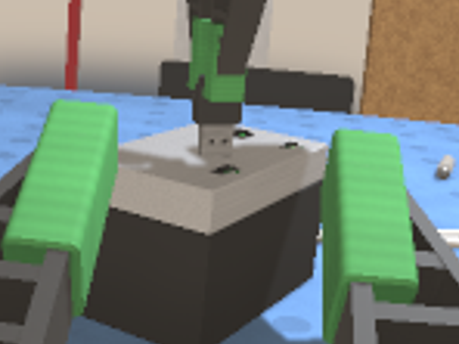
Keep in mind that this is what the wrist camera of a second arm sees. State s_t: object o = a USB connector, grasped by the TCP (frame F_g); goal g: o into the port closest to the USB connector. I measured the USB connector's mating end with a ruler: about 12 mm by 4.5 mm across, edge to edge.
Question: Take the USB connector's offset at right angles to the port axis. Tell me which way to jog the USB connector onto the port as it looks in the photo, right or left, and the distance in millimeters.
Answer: Right, 3.9 millimeters
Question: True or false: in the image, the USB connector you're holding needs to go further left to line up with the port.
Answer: False
